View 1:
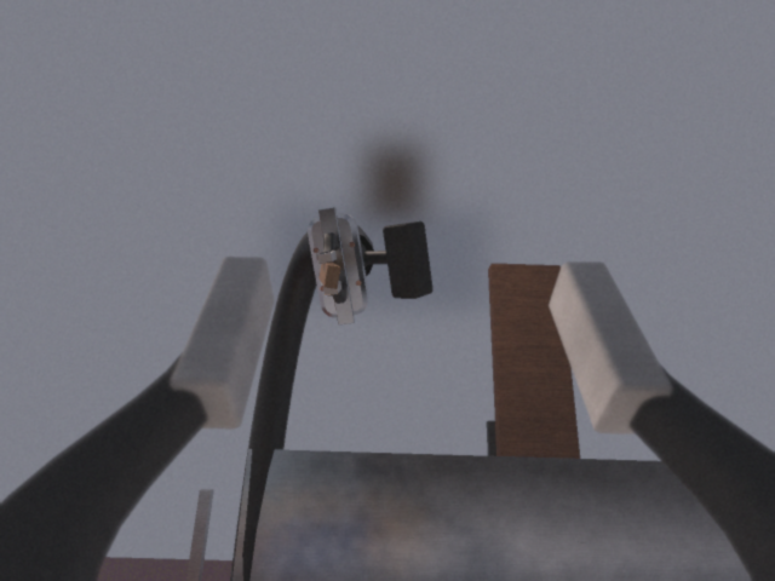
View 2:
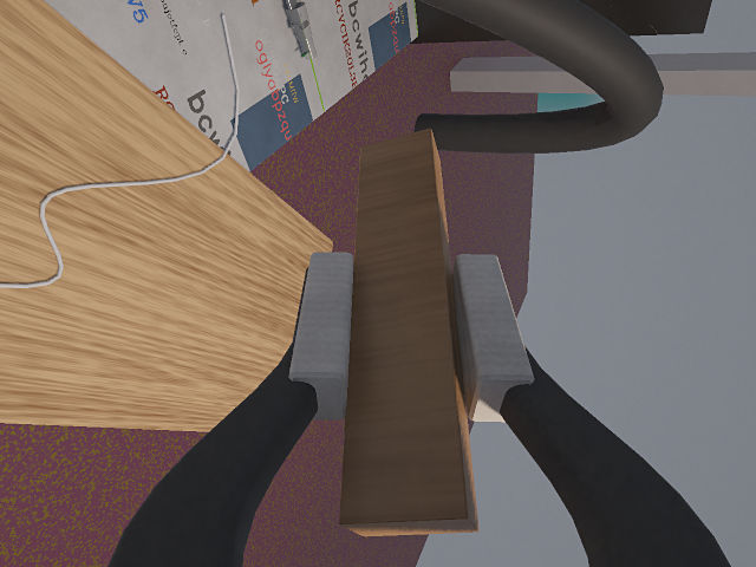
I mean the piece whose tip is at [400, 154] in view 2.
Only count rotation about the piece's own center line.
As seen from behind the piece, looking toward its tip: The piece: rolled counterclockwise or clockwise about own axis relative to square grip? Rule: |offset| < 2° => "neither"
Counterclockwise
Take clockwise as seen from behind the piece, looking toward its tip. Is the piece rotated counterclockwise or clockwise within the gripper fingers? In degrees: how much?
Counterclockwise, 19°
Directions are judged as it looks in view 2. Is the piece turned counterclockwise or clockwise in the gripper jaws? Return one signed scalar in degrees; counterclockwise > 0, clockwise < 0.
19
